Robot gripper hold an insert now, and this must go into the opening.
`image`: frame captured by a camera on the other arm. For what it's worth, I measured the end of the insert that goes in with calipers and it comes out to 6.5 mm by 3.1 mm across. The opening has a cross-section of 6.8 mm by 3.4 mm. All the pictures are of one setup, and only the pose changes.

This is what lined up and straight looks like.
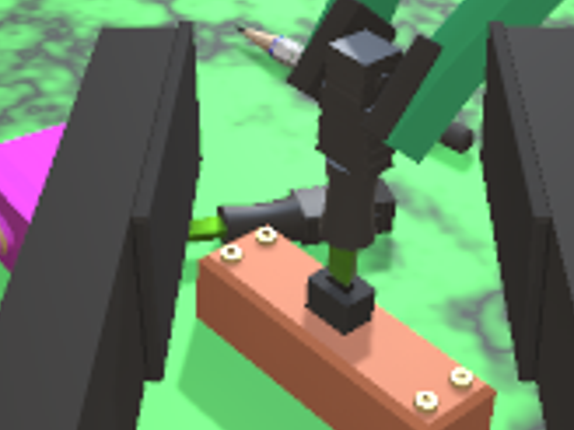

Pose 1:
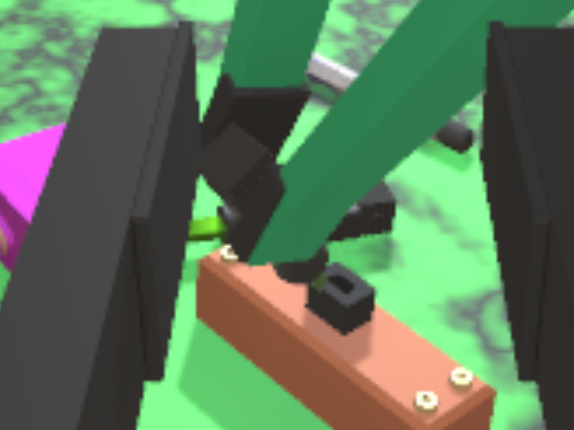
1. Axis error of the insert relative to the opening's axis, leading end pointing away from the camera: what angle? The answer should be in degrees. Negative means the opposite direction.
+29

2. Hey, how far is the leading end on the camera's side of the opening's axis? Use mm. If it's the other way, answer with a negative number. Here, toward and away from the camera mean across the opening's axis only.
+1.9

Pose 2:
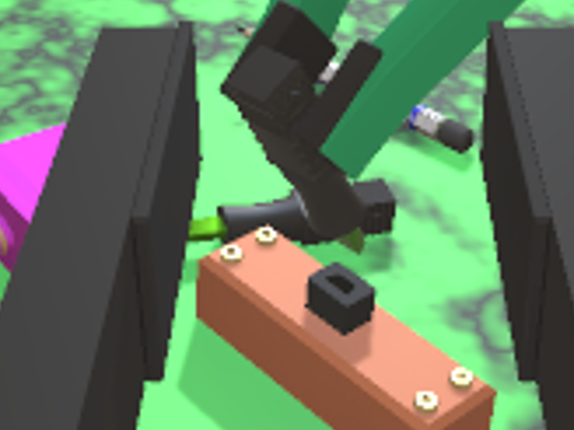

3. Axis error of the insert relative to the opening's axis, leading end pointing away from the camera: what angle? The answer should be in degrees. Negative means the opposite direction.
+20

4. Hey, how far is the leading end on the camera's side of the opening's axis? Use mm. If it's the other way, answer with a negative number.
+1.2

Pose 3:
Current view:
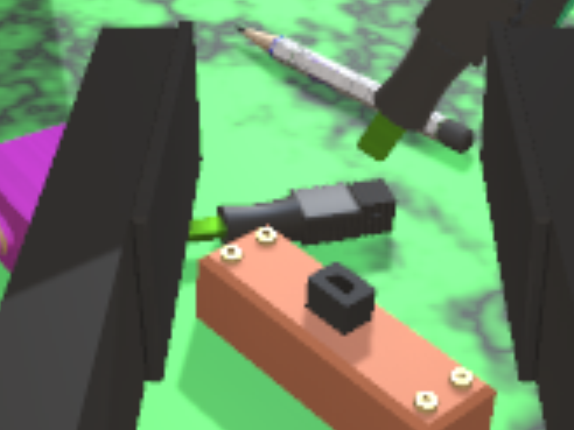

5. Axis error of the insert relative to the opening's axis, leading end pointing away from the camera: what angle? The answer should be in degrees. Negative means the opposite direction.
+2

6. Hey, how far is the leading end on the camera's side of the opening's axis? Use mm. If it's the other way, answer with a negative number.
-3.6

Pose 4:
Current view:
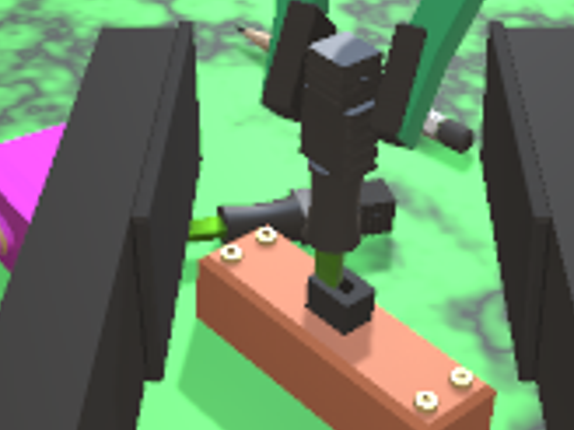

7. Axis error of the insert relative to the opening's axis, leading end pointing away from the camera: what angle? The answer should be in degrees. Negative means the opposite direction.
+1

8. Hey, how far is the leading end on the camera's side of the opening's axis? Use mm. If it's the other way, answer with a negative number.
+3.1

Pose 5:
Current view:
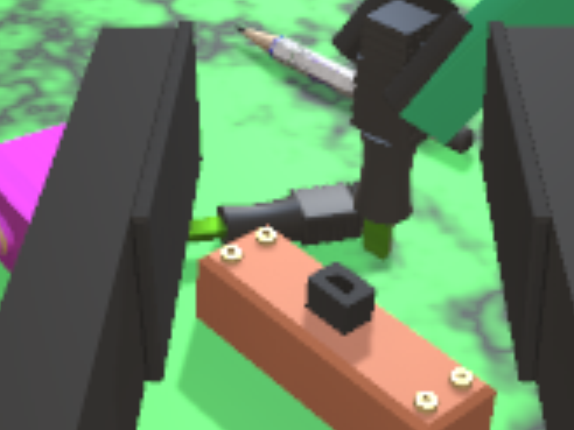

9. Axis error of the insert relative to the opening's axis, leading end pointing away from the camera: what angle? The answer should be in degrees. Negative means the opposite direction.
0

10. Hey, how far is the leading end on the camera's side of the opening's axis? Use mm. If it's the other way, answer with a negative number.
-0.5
